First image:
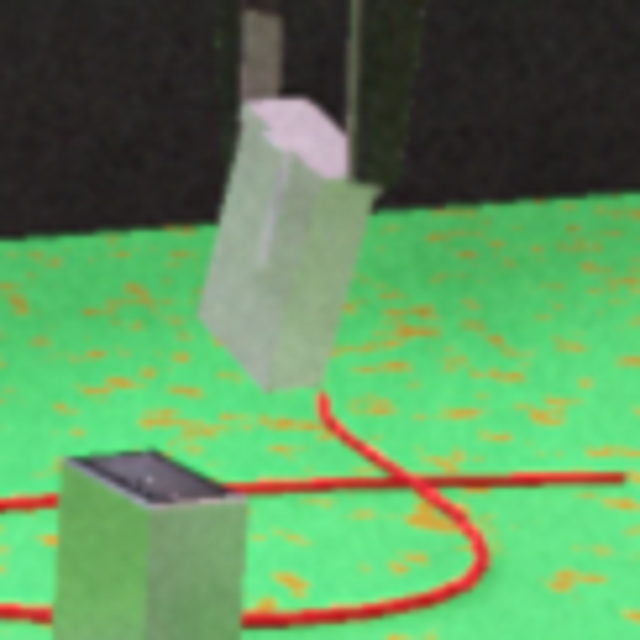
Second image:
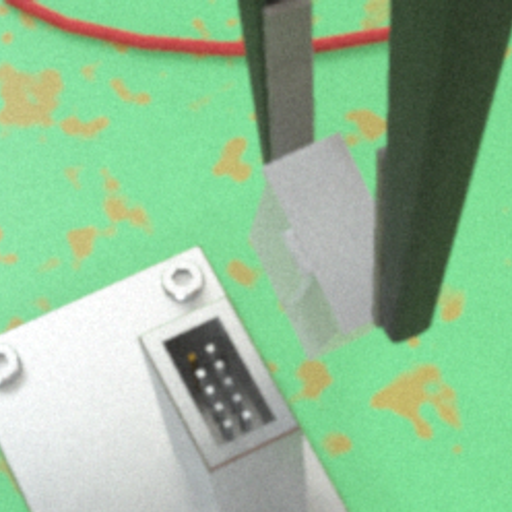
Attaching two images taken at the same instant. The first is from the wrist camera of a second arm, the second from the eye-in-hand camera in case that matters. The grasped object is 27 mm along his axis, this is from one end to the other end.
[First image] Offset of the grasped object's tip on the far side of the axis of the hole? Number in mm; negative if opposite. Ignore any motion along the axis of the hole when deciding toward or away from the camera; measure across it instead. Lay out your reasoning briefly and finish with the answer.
The first image: tip at (258, 353), hole at (153, 475)
The second image: tip at (308, 286), hole at (218, 380)
Let g be the gap along the axis, d the offset away from the first image's camera, and s the offset to the right in the first image
s ≈ 10.7 mm
In the first image it looks 14.2 mm out along the axis: 0.96 g + 0.27 d - 0.01 s = 14.2
In the second image it looks 8.4 mm out along the axis: 0.43 g + 0.87 d - 0.25 s = 8.4
Solving: g = 13.2 mm, d = 6.2 mm
Final answer: +6.2

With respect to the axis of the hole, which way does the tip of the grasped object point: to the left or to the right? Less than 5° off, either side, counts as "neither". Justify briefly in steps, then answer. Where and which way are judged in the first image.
Tip at (258, 353)
20 mm back along its center line: (298, 197)
If it were straight, that would be at (268, 175)
The difference has a component of 29.5 px to the right
At about 9.22 px/mm, that's 29.5 / 9.22 = 3.2 mm
Its top leans asin(3.2 / 20) = 9° that way, so its tip points to the left
Final answer: left

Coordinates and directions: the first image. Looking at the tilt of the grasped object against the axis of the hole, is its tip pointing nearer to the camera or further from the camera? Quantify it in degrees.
further, 18°
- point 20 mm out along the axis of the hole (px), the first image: (163, 297)
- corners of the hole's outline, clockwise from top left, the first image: (88, 460), (148, 454), (221, 491), (158, 498)
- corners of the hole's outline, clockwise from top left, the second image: (160, 341), (218, 315), (276, 419), (217, 448)
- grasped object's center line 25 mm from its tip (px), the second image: (338, 237)
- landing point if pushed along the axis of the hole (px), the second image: (311, 338)
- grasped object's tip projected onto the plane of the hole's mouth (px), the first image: (250, 467)
